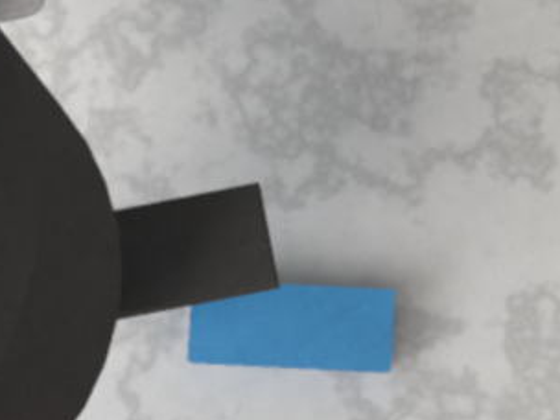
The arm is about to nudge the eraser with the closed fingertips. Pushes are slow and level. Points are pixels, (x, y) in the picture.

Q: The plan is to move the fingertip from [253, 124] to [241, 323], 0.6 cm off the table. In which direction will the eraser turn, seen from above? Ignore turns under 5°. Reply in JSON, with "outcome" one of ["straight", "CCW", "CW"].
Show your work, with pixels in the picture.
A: In the picture, it goes mostly down.
The center of mass is at [291, 327].
The push's line passes left of the center of mass.
Pushing down, left of the center of mass, turns it counterclockwise.
Answer: {"outcome": "CCW"}
